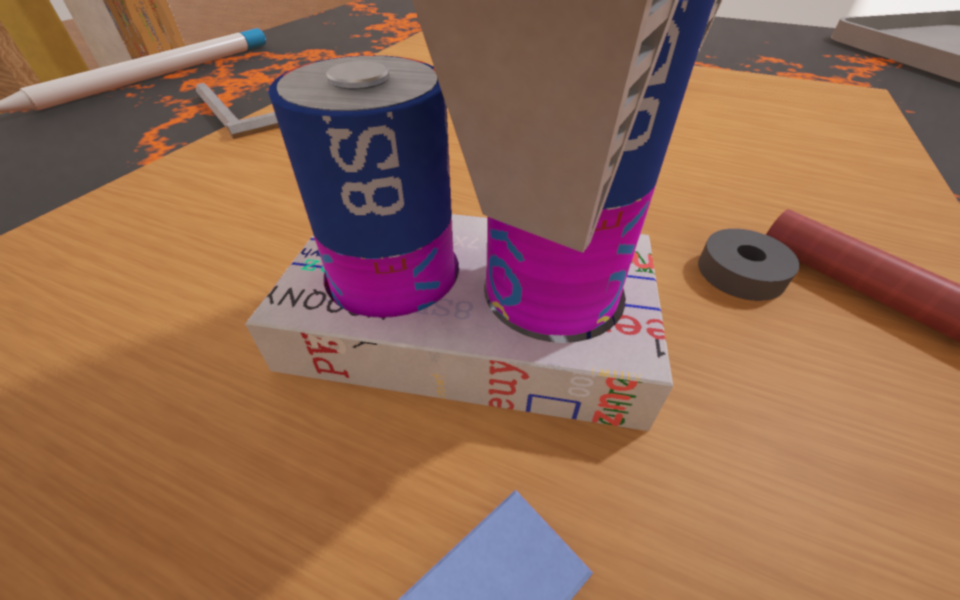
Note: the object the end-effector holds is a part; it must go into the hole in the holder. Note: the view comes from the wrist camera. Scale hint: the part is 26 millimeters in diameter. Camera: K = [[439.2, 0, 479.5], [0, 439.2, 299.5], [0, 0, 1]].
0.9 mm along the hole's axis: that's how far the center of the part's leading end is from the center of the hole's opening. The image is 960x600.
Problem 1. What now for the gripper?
It's lined up and straight, so guide it straight in.
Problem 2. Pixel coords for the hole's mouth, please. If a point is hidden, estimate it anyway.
(553, 289)
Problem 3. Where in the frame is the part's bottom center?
(551, 287)
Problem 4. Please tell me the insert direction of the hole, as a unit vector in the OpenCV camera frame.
[-0.01, 0.72, 0.70]
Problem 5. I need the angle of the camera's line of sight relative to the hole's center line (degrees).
48 deg
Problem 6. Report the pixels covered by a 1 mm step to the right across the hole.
5.1
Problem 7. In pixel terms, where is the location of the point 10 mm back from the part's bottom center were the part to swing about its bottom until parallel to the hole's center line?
(558, 246)
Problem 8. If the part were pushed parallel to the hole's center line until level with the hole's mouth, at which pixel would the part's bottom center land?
(551, 290)
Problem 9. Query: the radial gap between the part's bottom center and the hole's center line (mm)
0.7 mm
